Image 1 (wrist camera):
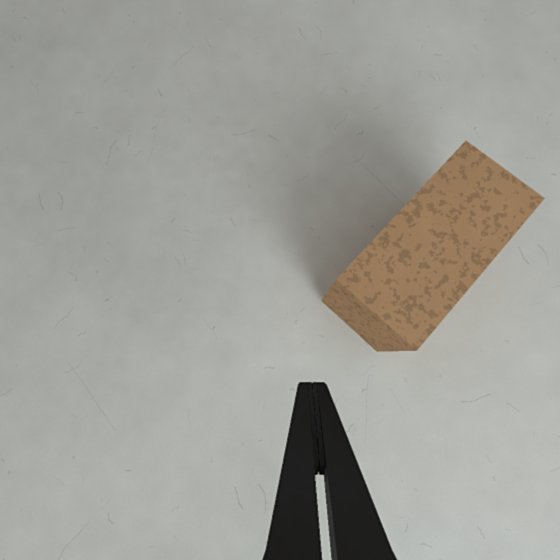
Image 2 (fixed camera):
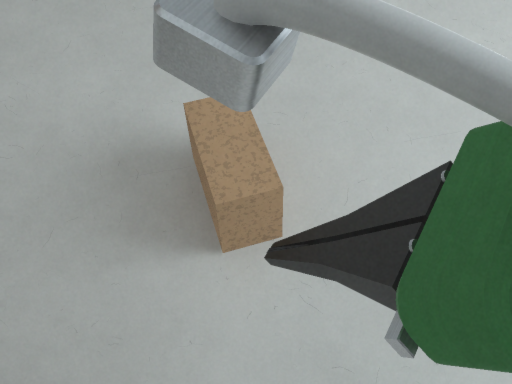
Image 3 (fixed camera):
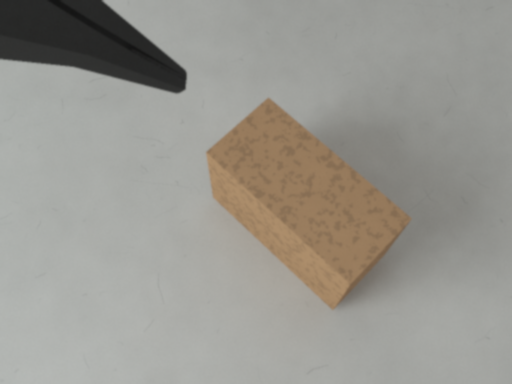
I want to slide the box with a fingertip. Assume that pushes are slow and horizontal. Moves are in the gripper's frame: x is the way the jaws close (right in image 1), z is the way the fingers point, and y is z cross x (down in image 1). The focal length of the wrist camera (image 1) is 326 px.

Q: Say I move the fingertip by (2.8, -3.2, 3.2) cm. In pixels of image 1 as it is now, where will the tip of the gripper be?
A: (379, 267)

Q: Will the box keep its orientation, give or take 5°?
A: No.

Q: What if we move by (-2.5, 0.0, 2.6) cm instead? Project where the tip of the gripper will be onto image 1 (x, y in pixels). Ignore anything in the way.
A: (249, 338)

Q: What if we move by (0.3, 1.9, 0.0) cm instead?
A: (317, 417)

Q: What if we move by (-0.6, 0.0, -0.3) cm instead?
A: (297, 391)

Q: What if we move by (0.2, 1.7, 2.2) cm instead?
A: (311, 373)

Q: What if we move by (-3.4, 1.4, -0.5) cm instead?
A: (223, 420)

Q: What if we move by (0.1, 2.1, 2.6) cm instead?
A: (306, 371)
